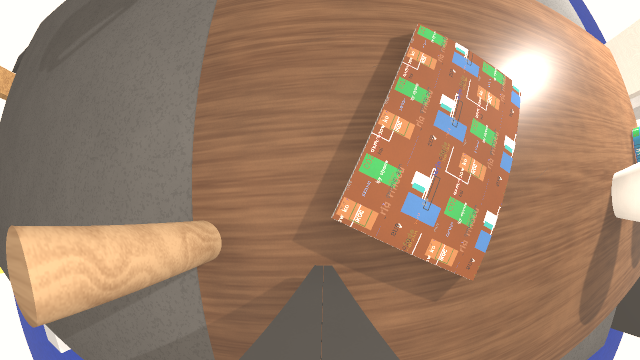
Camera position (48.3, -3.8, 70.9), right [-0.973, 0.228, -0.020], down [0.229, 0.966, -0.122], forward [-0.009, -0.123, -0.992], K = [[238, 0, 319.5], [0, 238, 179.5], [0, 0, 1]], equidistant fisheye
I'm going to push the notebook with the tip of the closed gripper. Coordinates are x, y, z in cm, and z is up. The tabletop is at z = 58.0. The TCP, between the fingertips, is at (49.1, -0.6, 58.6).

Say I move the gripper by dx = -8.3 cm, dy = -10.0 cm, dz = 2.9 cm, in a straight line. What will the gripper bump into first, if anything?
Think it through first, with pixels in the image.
Path of the gripper's tip: (323, 271) to (432, 44)
Height above the table: 0.6 cm to 3.5 cm
After 2.7 cm, a finger hits the notebook at (353, 228).
Answer: The notebook
